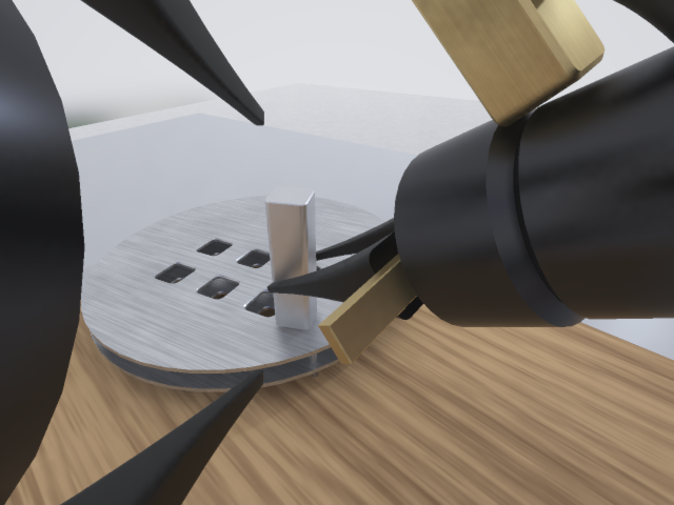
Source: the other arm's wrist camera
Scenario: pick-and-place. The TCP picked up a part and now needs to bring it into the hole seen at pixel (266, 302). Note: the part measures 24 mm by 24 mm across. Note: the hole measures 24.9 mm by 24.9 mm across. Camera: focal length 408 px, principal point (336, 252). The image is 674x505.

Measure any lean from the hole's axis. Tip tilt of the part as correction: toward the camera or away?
As correction, the tip should be tilted 2° toward the camera.
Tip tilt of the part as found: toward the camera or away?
As found, the tip is tilted 2° away from the camera.
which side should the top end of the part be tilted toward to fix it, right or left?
left
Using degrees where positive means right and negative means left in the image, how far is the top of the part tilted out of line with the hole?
2°
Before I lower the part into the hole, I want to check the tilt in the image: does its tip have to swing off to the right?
Yes
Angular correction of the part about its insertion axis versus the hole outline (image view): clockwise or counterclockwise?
clockwise
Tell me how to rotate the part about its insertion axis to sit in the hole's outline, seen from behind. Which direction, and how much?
Clockwise, 17 degrees
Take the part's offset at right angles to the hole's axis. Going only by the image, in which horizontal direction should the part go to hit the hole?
Leftward
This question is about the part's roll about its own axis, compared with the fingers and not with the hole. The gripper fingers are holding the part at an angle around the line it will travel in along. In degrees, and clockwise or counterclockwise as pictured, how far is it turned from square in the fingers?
30 degrees, counterclockwise
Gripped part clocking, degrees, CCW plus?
+30°
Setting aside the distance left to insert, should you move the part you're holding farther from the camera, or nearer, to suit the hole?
Farther
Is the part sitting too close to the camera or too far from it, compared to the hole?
Too close
